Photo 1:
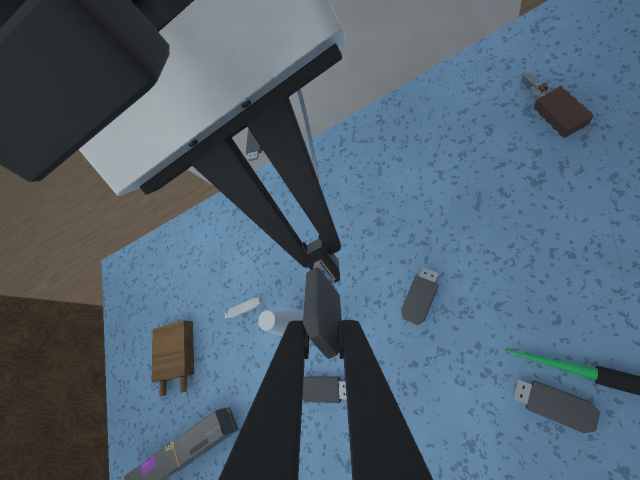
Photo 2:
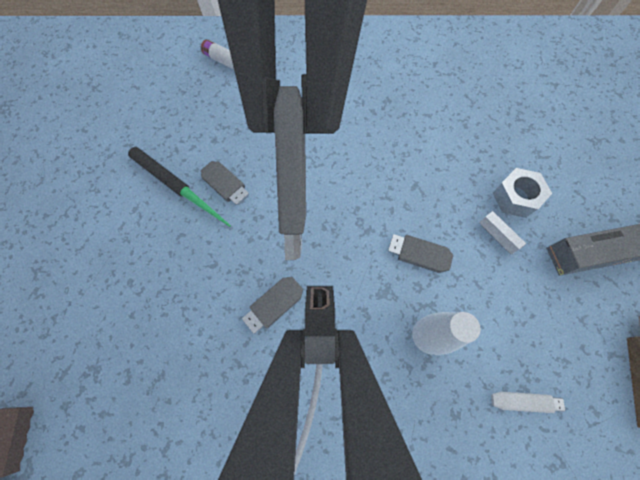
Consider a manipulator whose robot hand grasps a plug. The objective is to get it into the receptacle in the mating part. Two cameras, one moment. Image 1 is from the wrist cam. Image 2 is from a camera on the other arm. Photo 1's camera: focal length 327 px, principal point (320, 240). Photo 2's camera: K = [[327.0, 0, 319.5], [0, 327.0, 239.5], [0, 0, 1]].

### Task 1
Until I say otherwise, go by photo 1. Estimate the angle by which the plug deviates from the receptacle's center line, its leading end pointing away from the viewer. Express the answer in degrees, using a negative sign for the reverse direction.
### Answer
0
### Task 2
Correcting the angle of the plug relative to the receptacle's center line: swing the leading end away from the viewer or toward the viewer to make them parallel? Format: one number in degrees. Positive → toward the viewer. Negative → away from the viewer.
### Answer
0
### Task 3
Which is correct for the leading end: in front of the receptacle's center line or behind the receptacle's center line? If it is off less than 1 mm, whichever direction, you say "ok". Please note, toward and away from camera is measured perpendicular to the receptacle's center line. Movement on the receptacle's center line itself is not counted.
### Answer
in front
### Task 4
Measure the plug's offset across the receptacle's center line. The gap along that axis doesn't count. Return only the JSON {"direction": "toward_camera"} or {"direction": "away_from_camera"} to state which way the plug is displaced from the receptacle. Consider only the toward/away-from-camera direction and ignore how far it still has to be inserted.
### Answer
{"direction": "toward_camera"}
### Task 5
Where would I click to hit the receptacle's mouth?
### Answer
(323, 272)
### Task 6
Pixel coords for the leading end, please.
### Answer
(323, 273)
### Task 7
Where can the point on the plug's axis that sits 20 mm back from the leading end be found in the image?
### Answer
(323, 299)
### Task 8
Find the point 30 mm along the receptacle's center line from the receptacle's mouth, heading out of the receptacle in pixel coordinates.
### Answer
(323, 306)
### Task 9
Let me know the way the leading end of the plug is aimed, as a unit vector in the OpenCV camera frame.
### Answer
[0.00, -0.49, 0.87]
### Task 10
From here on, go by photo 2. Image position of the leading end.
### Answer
(294, 252)
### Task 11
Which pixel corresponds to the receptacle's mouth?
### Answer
(320, 297)
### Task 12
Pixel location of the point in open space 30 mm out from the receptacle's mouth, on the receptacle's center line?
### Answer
(320, 221)
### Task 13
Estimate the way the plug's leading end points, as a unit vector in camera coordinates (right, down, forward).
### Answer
[0.00, 0.94, 0.33]
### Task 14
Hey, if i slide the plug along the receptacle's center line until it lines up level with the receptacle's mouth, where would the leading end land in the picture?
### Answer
(296, 317)
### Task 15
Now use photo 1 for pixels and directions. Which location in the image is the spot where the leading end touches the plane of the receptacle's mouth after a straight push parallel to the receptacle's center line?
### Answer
(322, 249)
